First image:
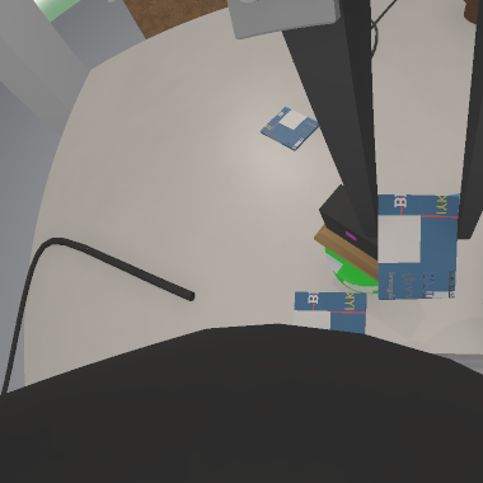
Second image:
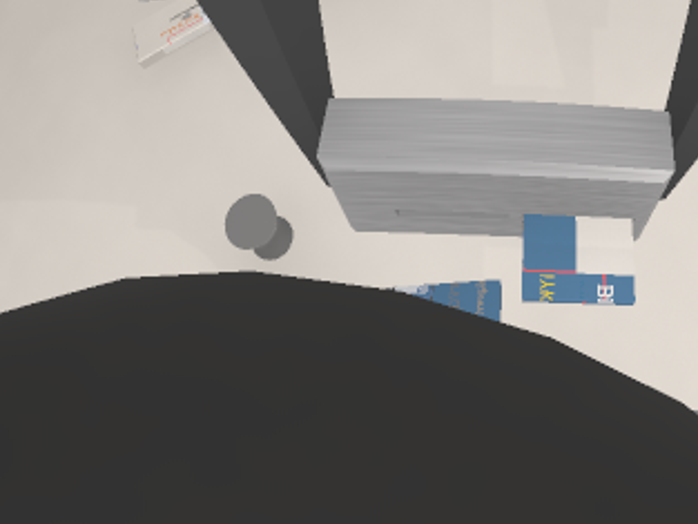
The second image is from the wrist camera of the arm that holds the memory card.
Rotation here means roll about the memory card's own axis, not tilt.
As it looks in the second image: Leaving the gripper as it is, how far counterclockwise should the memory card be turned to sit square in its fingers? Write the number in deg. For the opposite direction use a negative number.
-10

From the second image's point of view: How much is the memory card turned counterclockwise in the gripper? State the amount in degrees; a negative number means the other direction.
+10

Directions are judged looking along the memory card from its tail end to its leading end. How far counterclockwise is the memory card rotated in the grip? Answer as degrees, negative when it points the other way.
+10

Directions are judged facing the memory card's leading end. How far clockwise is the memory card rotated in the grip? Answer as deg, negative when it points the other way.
+10
